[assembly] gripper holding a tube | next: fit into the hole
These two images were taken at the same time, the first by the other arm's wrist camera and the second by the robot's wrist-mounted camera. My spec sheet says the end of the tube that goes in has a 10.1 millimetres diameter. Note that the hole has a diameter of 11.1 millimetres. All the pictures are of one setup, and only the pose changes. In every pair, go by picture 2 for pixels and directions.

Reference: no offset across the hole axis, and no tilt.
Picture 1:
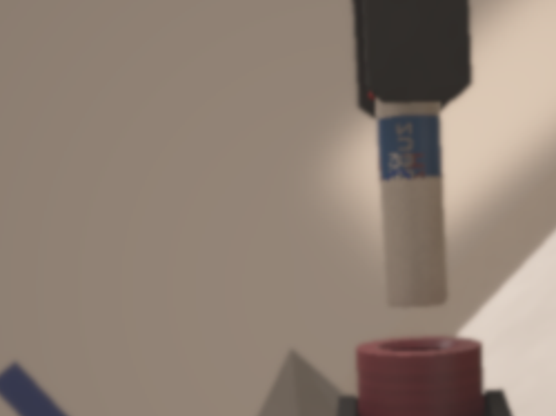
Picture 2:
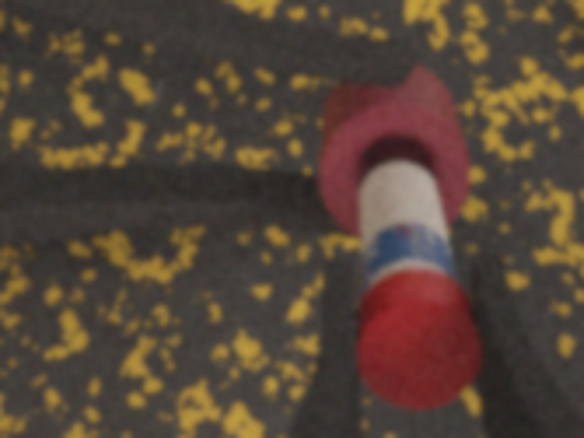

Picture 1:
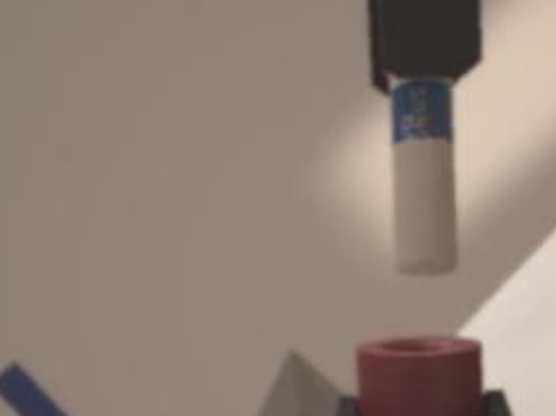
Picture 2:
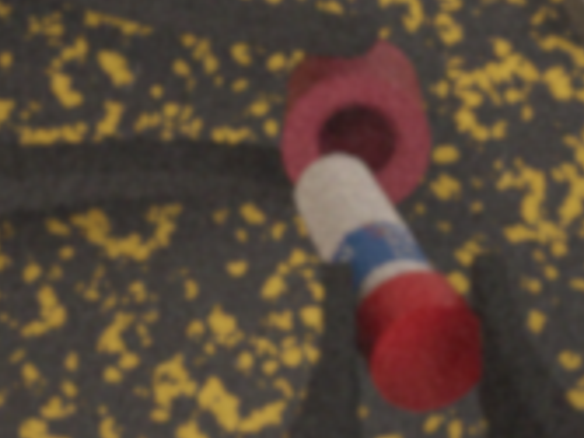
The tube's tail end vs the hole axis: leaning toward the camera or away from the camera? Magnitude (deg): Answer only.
3° away

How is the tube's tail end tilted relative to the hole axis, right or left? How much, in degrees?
14° right

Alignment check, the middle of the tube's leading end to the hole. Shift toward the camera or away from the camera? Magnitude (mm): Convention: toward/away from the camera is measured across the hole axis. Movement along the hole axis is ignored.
1 mm toward

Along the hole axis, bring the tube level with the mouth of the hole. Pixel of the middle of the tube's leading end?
(332, 155)

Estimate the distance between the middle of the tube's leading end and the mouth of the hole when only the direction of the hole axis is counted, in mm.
12

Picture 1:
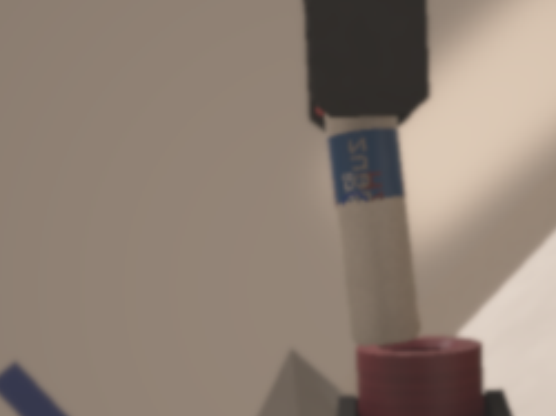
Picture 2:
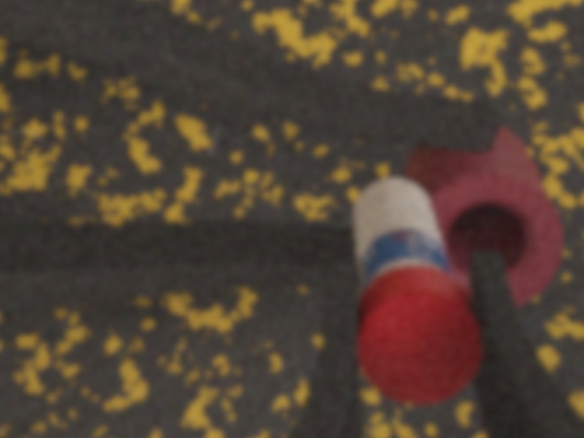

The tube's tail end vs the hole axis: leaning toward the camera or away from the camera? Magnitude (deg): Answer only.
4° toward

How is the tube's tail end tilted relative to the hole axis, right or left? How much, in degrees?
2° right

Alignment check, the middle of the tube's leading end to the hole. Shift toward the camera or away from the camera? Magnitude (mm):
9 mm away

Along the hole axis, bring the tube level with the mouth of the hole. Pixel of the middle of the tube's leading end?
(391, 204)

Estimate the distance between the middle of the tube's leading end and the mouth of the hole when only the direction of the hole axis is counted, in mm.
3
